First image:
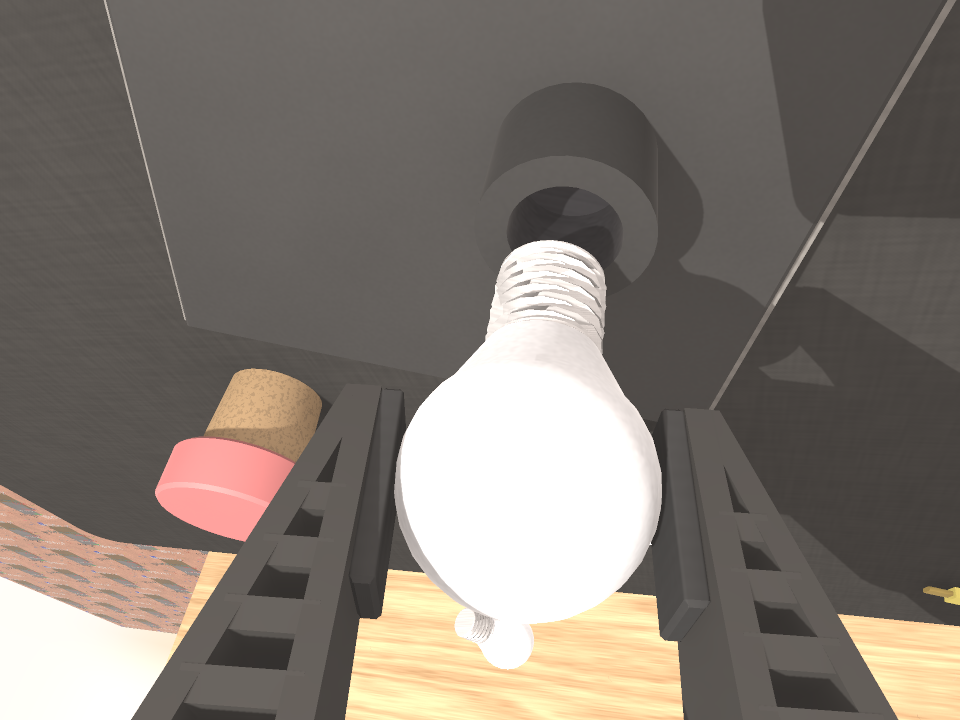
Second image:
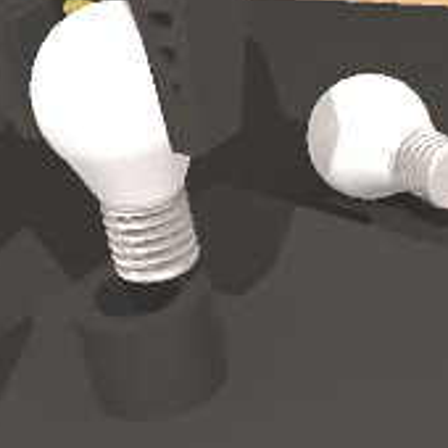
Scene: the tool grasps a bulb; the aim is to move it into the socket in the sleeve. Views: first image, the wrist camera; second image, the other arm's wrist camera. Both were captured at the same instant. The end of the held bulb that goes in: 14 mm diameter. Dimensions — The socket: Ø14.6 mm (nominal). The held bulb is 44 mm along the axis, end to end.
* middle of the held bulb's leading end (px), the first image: (551, 279)
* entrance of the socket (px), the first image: (564, 235)
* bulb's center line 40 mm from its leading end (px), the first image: (515, 573)
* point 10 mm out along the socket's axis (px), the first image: (557, 289)
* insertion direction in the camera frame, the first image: [0.16, -0.73, 0.66]
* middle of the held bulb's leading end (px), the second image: (157, 261)
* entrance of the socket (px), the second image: (138, 291)
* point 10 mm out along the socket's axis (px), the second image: (125, 238)
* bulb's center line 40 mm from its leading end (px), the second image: (106, 30)
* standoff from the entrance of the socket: 2.8 mm
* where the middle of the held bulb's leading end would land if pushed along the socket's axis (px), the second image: (160, 276)
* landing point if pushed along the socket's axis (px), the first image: (553, 265)
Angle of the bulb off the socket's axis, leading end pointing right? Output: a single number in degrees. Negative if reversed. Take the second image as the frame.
-1
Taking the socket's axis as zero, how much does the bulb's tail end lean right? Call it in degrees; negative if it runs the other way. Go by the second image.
1
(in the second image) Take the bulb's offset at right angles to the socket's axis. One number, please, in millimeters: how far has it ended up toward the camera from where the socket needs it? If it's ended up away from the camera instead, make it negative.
-2.8 mm
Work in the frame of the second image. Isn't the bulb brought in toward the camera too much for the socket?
No
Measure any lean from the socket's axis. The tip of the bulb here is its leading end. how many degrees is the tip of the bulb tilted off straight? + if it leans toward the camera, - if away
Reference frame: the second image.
+2°
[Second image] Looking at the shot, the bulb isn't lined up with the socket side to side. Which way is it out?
Right
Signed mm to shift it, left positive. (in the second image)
4.1 mm
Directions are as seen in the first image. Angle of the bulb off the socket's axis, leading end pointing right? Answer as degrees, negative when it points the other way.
-1
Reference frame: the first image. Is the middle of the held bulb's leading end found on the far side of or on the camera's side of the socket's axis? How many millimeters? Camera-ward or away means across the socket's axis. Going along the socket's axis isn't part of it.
far side, 4.9 mm
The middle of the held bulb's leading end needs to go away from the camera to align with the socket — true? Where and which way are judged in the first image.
no
